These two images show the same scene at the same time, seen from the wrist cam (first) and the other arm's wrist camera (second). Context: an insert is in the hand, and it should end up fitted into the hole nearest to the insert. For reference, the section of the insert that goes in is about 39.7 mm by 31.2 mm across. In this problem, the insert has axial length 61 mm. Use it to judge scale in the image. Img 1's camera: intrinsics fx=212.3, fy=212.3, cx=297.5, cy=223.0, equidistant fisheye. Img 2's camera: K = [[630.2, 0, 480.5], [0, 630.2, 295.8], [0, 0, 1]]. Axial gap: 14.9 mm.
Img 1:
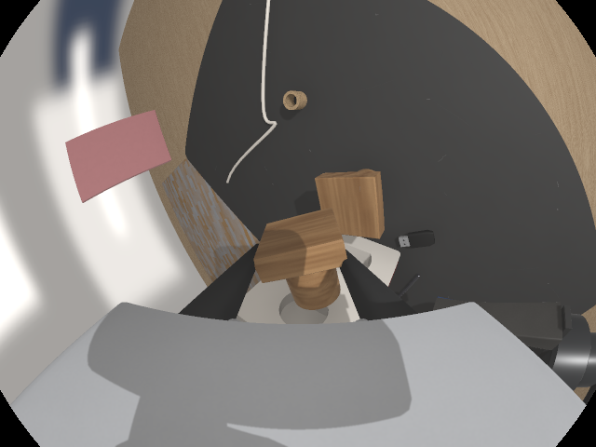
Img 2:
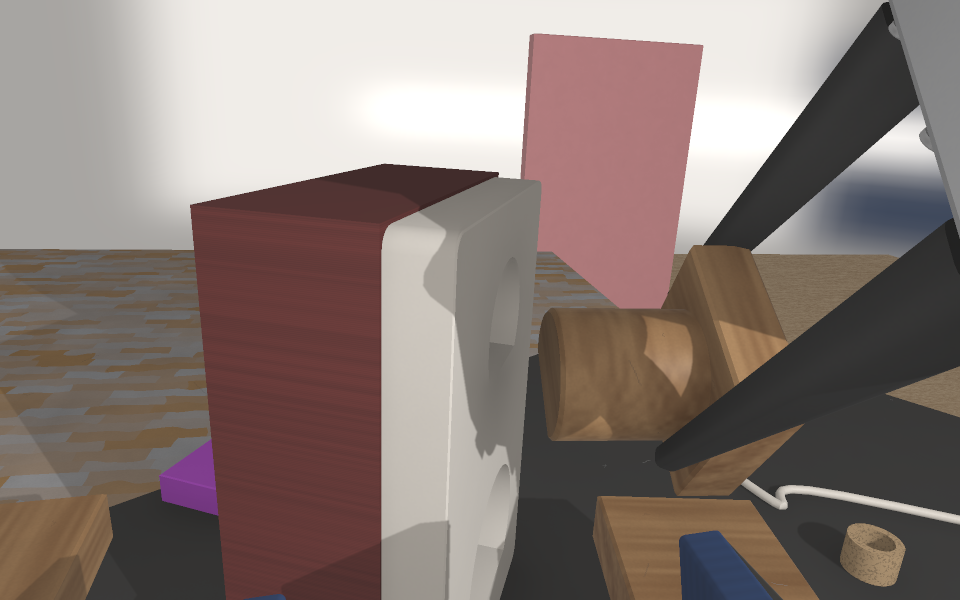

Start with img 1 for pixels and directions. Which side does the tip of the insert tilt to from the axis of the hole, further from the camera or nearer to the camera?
nearer
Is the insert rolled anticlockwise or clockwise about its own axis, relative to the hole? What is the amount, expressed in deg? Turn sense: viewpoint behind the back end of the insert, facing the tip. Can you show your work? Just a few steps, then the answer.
Across its tip, its midline runs from [295, 297] to [339, 288]
Matched to the hole, that would run from [299, 288] to [336, 298]
So it's rolled about 35° anticlockwise
Answer: anticlockwise, 35°
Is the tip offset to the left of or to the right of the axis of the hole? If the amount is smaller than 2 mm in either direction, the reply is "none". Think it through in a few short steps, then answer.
Tip at [317, 293], hole at [303, 308]
Gap along the axis ≈ 14.9 mm
Pushed straight in, it lands at [316, 303]
Its miss has a component of 11.9 px to the right
Scale that way ≈ 1.15 px/mm
Offset = 11.9 / 1.15 = 10.3 mm
Answer: right
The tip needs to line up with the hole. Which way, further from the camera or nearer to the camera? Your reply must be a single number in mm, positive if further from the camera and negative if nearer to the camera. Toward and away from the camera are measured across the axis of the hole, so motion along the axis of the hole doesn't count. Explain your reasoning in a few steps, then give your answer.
Img 1: tip at [317, 293], hole at [303, 308]
Img 2: tip at [547, 373], hole at [505, 326]
Let g be the gap along the axis, d the offset away from img 1's camera, and s the offset to the right in img 1
s ≈ 10.4 mm
In img 1 it looks 13.5 mm out along the axis: 0.54 g + 0.84 d - 0.04 s = 13.5
In img 2 it looks 14.4 mm out along the axis: 0.98 g + 0.14 d - 0.12 s = 14.4
Solving: g = 15.0 mm, d = 6.9 mm
Answer: -6.9
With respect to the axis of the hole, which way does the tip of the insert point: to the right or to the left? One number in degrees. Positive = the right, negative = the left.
+17
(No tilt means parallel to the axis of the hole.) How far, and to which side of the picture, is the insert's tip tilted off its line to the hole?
17° to the right
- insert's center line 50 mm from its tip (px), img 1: [301, 243]
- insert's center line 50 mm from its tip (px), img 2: [708, 373]
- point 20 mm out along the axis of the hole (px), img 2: [570, 334]
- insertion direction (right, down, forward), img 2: [-0.97, -0.12, 0.23]
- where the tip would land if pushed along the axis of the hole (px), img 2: [499, 366]
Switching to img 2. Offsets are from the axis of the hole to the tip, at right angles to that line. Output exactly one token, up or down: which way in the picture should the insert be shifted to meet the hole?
up
